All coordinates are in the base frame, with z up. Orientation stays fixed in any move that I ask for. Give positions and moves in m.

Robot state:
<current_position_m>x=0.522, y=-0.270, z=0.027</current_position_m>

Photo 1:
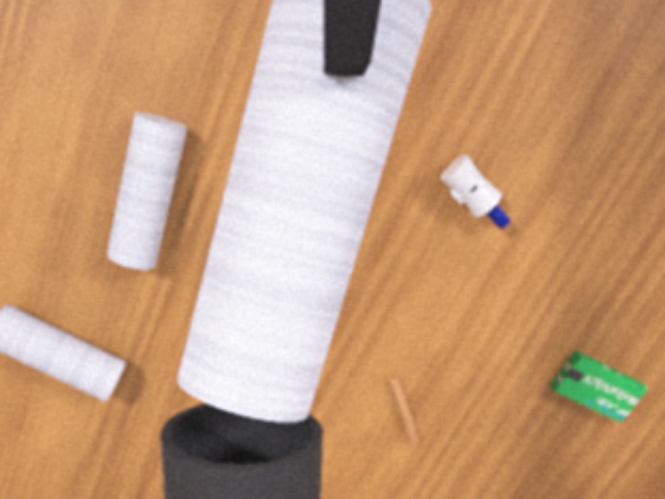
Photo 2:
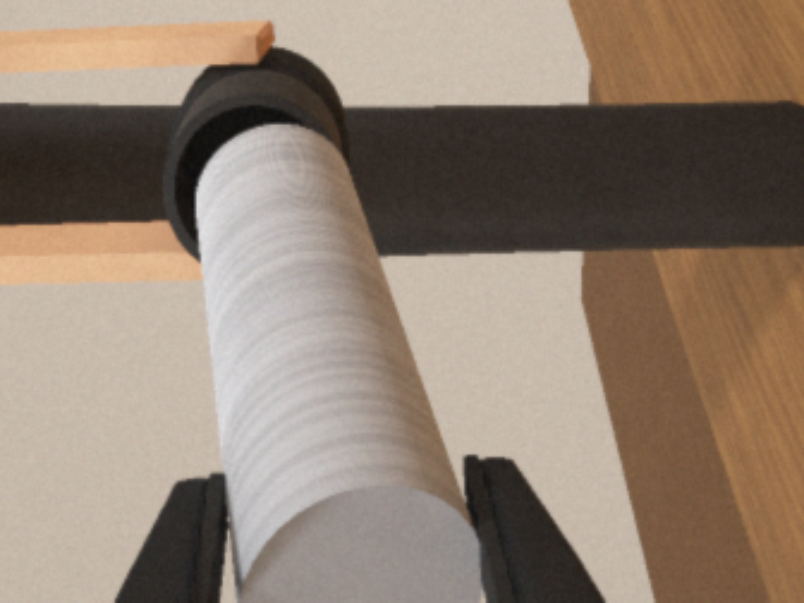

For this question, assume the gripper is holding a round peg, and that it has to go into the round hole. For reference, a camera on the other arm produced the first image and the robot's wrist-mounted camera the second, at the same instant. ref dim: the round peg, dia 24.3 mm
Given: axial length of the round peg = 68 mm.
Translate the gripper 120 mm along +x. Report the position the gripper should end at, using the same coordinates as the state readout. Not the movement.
x=0.642, y=-0.270, z=0.027
